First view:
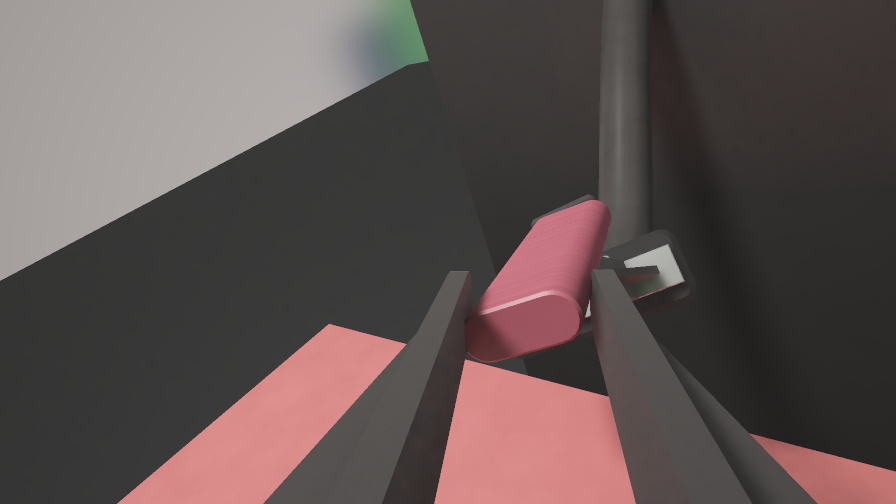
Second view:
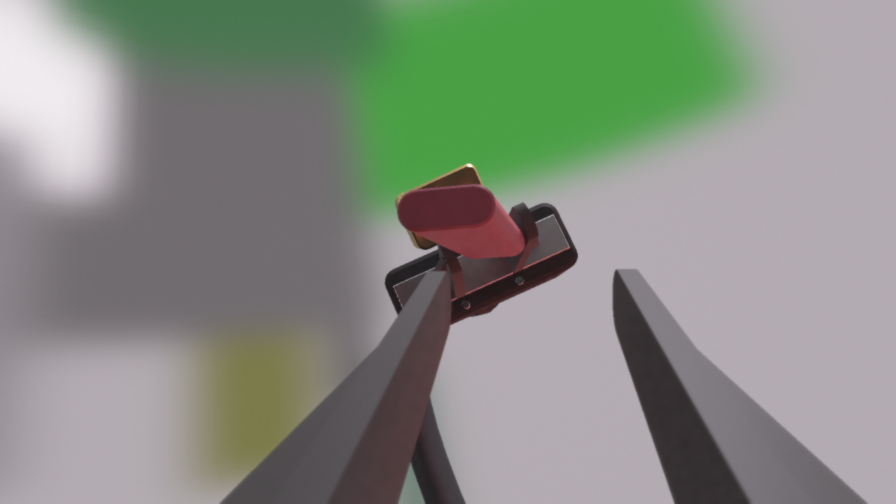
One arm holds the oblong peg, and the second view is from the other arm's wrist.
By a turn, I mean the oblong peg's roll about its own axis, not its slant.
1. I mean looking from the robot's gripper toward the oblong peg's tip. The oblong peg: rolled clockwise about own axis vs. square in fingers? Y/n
No
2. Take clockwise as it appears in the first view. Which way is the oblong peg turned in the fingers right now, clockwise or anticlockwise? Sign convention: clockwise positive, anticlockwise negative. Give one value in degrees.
-22
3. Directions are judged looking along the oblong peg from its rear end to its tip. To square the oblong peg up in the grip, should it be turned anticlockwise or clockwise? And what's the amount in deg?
22 degrees clockwise
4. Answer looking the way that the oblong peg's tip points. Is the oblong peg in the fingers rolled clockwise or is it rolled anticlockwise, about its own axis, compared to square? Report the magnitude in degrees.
22 degrees anticlockwise
